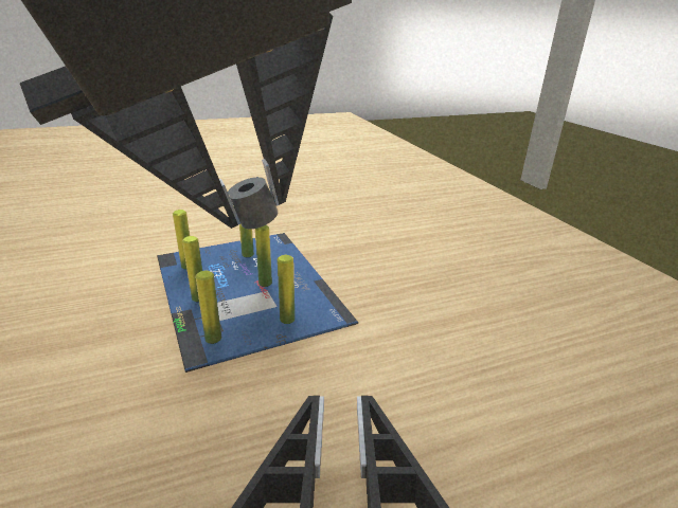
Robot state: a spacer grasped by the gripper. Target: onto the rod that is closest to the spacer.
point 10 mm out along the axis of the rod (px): (260, 210)
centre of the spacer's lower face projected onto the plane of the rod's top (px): (260, 226)

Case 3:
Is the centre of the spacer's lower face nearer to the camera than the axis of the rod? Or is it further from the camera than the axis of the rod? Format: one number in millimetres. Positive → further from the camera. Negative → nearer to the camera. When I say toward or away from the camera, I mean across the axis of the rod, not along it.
1
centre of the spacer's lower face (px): (259, 217)
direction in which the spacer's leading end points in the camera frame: [0.27, 0.78, 0.57]

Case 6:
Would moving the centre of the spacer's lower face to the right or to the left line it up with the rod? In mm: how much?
1 mm right
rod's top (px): (261, 226)

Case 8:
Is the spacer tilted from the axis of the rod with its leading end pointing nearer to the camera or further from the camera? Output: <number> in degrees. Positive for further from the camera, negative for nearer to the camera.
5

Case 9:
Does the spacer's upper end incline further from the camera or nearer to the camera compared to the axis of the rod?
nearer
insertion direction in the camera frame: [-0.03, 0.88, 0.47]
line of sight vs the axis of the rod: 65°

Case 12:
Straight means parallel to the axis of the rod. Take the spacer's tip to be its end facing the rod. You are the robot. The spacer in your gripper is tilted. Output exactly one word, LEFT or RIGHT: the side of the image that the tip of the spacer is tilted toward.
RIGHT

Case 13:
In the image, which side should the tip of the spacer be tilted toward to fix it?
Left
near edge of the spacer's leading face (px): (261, 227)
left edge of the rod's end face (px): (256, 227)
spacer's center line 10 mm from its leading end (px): (253, 202)
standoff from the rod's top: 5 mm
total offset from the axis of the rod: 1 mm
